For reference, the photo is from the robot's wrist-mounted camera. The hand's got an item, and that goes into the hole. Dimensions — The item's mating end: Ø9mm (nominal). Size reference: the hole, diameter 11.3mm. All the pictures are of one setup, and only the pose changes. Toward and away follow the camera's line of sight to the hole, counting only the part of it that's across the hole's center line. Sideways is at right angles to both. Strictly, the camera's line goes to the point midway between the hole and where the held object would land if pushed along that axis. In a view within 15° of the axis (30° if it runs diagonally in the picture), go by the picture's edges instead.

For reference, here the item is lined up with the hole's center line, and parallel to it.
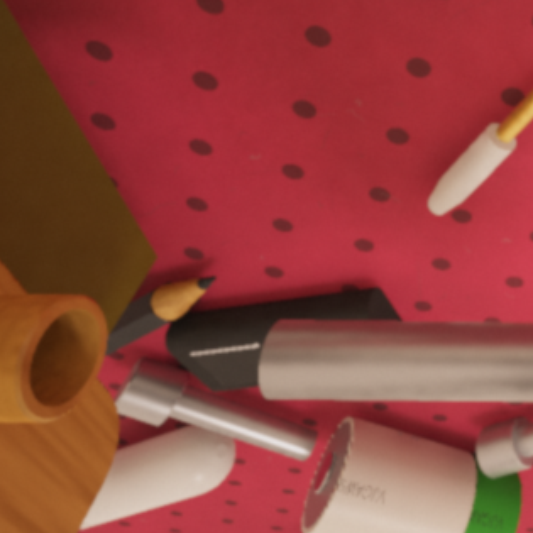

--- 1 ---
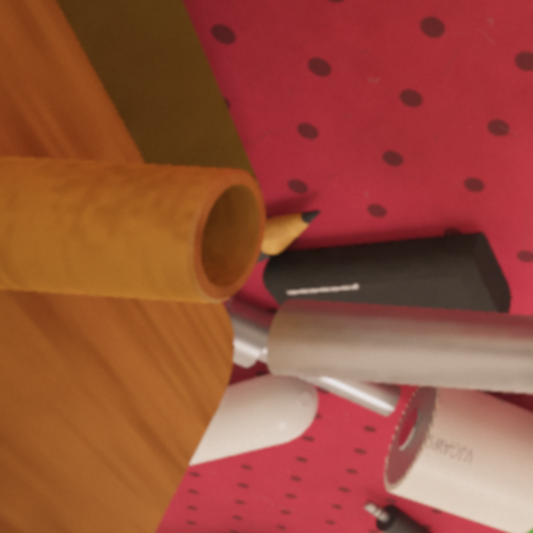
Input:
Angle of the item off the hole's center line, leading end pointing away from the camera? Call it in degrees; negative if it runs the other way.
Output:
0
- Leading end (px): [284, 336]
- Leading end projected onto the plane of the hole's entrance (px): [275, 335]
